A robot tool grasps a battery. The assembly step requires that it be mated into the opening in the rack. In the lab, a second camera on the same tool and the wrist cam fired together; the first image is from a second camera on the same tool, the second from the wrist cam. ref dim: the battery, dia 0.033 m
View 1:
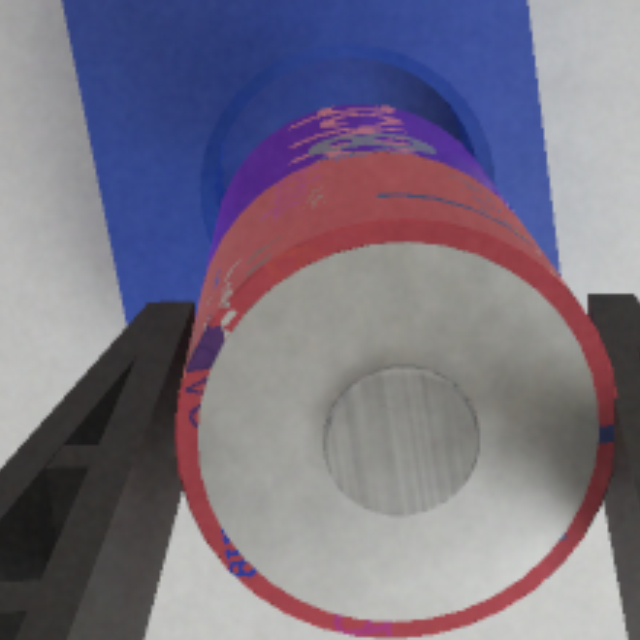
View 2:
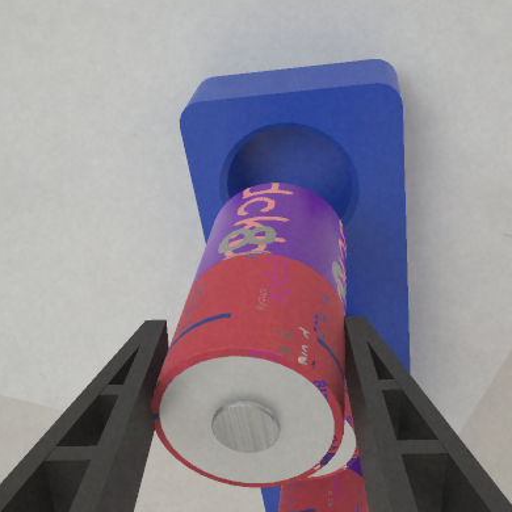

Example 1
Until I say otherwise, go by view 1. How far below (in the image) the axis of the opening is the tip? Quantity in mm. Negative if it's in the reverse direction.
0.3

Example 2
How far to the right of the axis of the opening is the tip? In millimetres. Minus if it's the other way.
0.0

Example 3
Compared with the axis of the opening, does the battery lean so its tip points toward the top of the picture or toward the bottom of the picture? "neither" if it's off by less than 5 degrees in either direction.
neither

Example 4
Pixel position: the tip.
(360, 247)

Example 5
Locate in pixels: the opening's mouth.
(349, 192)

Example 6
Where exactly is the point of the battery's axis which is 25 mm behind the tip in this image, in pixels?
(373, 306)

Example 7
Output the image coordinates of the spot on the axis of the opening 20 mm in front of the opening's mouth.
(356, 224)

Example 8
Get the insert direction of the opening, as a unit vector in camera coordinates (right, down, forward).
[-0.11, -0.24, 0.97]

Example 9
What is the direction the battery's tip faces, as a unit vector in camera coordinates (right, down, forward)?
[-0.11, -0.24, 0.97]

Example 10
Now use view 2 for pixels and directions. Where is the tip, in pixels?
(278, 244)

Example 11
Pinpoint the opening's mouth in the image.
(288, 191)

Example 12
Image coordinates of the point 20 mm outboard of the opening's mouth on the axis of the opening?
(282, 224)

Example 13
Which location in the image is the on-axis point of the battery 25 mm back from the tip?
(268, 302)

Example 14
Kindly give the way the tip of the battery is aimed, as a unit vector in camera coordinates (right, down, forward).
[0.09, -0.57, 0.82]

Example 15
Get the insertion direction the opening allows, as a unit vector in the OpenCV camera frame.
[0.09, -0.57, 0.82]

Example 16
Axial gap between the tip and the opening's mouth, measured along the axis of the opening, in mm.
31.0 mm

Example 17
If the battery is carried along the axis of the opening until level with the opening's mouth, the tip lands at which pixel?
(288, 189)

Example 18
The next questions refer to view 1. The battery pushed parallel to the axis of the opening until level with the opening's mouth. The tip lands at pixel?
(349, 194)
